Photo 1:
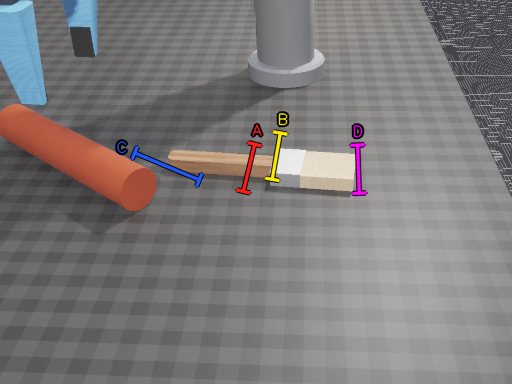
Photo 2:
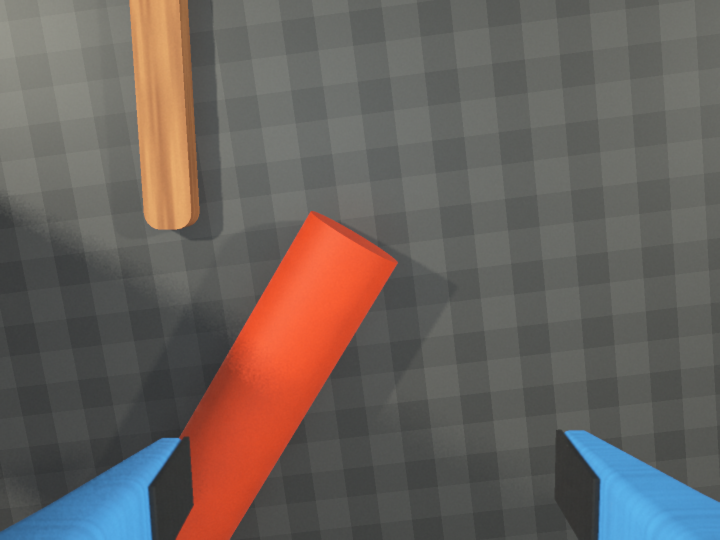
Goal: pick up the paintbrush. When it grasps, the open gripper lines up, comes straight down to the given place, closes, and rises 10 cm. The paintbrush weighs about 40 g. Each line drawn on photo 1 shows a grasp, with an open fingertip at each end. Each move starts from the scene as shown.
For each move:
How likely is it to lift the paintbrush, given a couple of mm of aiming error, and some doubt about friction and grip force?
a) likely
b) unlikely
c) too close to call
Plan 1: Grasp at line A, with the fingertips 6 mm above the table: a
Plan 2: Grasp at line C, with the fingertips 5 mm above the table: b
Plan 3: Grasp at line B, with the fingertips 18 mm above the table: b
